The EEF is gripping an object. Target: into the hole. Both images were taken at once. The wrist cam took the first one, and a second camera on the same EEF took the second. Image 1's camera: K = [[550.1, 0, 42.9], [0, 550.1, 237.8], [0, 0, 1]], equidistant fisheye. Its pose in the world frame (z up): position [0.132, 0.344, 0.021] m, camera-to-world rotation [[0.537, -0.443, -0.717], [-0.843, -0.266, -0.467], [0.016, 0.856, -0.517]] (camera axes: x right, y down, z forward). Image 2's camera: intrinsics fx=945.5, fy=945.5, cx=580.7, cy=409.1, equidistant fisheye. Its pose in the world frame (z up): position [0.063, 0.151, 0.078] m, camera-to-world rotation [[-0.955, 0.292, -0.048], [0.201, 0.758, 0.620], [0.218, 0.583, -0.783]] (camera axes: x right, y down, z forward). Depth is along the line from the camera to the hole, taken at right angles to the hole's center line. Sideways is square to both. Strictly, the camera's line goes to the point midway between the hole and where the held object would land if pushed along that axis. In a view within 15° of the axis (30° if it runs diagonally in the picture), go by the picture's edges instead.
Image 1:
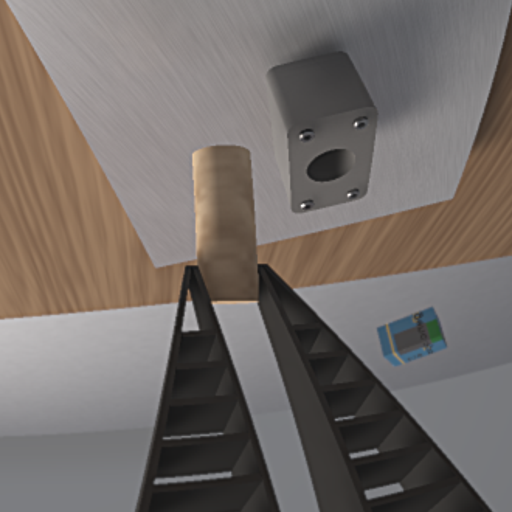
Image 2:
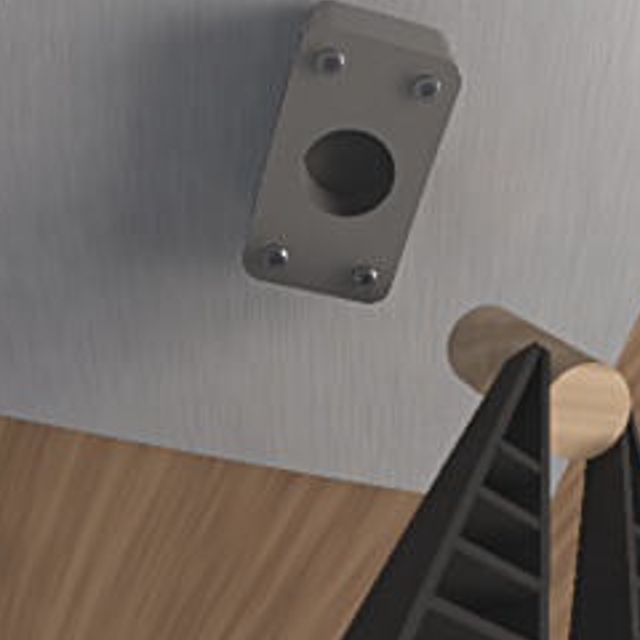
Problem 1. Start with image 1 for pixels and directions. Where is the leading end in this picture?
(221, 154)
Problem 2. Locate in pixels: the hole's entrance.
(331, 165)
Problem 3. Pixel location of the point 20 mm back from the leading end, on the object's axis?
(225, 229)
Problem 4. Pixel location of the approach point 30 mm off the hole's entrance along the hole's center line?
(361, 253)
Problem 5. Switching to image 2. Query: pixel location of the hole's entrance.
(347, 173)
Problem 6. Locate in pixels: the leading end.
(485, 345)
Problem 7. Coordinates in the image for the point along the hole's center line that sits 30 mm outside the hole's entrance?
(348, 252)
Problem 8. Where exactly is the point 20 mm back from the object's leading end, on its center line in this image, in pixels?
(532, 376)
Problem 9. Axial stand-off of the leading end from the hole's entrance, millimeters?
5 mm
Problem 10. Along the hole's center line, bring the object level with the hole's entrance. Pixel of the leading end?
(482, 332)
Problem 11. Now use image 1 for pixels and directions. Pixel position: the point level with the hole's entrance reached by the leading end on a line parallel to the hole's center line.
(217, 141)
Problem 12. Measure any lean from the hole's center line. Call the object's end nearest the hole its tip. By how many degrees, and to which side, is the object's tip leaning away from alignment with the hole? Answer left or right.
12 degrees, right
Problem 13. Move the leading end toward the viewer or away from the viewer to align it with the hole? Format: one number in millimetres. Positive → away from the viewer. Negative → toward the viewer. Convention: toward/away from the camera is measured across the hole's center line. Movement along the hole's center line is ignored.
29
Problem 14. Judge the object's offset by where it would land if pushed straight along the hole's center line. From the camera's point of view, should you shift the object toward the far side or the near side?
The far side
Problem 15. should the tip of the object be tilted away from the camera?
yes
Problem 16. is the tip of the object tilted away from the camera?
no
